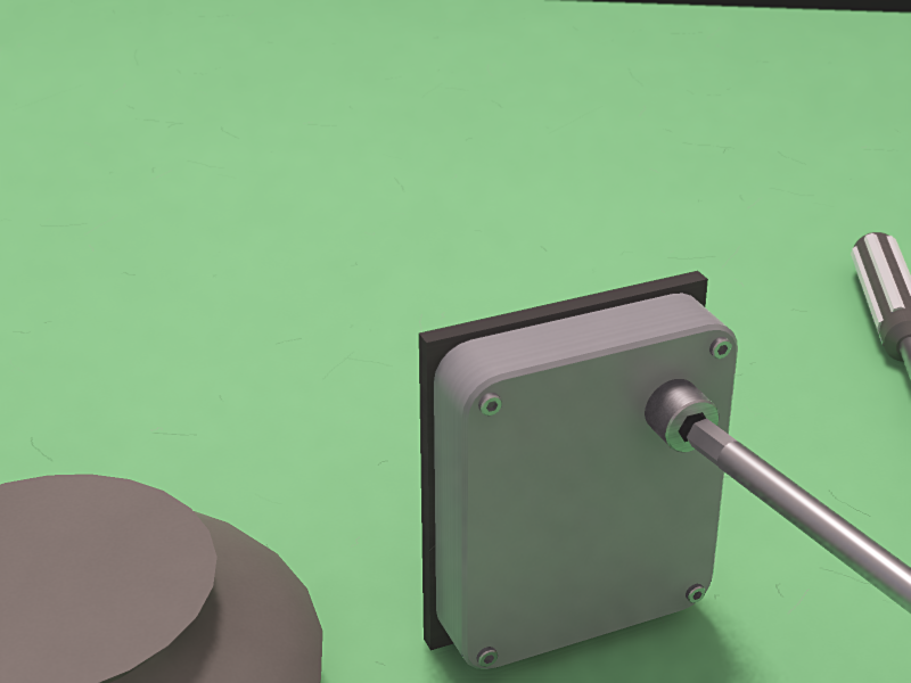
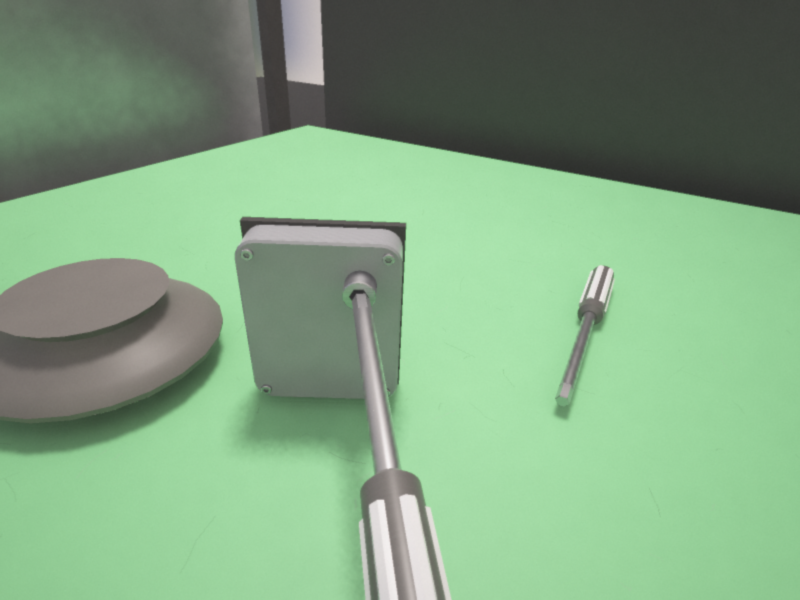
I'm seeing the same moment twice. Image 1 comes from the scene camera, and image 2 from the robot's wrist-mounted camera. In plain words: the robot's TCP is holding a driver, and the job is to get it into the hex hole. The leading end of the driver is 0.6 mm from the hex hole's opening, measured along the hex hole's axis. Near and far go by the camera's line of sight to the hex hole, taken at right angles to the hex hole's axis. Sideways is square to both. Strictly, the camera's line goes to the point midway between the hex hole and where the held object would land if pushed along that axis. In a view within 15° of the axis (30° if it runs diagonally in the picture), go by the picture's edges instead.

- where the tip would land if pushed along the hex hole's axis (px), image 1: (696, 430)
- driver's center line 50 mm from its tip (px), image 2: (375, 390)
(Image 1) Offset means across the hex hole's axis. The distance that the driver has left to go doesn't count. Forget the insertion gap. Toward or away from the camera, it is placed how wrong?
Too far away from the camera
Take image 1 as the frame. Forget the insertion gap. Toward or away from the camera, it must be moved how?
Toward the camera
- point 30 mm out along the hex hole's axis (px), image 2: (351, 344)
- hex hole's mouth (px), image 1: (693, 427)
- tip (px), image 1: (697, 431)
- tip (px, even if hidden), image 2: (360, 300)
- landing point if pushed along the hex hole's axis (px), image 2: (360, 299)
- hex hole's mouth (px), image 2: (358, 297)
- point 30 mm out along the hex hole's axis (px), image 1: (775, 508)
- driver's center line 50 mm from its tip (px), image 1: (874, 563)
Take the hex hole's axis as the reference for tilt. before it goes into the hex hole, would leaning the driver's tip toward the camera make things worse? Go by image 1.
yes
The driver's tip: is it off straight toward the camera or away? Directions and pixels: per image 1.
Toward, by 6.2°.
